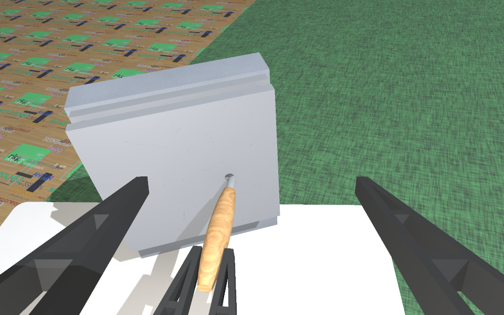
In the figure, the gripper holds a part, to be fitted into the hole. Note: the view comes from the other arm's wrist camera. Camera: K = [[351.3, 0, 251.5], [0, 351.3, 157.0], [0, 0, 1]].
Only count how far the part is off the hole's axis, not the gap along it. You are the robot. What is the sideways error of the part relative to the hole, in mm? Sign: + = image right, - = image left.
+2.1 mm
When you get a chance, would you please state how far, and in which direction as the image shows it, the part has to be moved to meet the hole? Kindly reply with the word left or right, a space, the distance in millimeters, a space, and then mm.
left 2.1 mm
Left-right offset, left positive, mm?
-2.1 mm
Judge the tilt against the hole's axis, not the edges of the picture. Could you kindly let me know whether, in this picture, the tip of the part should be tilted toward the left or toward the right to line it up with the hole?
The tip should be tilted toward the left.
